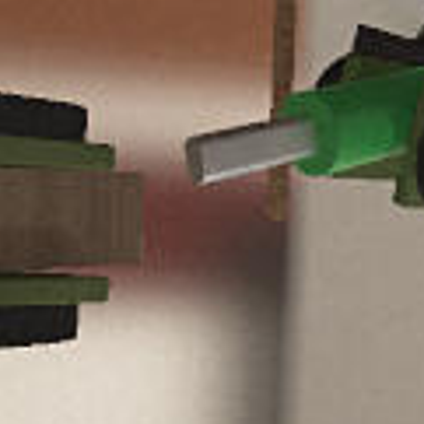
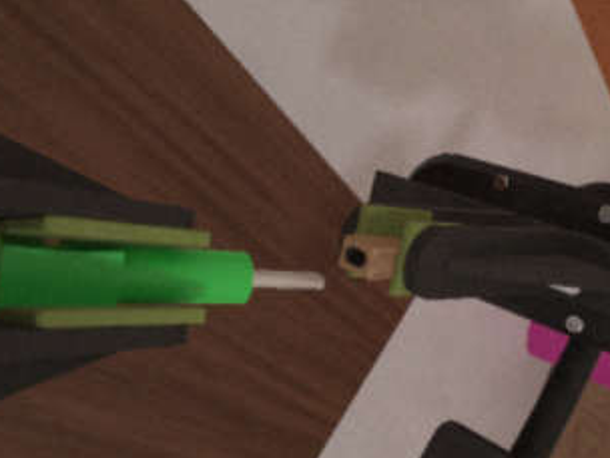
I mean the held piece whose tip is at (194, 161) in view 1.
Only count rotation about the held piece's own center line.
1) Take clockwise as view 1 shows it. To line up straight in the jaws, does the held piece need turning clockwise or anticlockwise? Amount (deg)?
clockwise, 14.2°
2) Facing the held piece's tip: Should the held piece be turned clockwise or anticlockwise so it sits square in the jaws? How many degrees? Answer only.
clockwise, 14.2°
